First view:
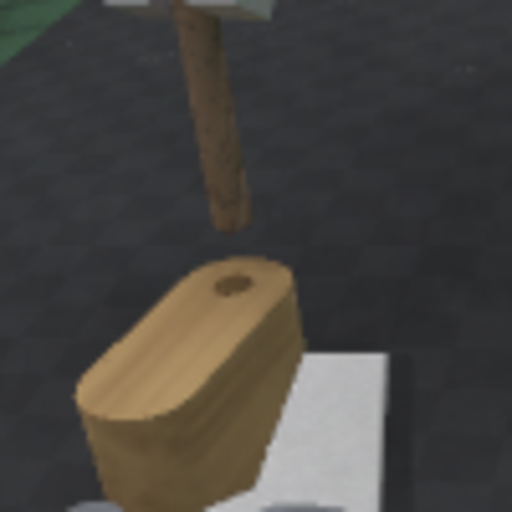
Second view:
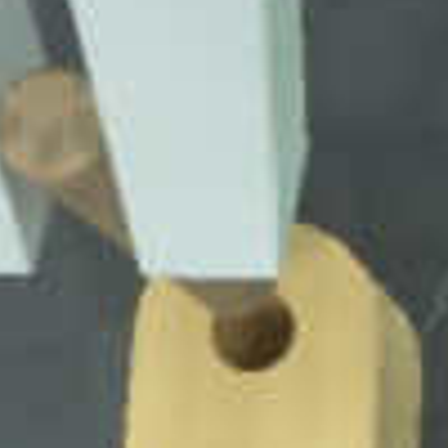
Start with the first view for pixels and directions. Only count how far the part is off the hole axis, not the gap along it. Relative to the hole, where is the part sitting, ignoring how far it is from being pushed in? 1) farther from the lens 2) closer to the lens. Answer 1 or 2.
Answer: 1

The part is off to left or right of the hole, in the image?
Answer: Right

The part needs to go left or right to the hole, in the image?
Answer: Left
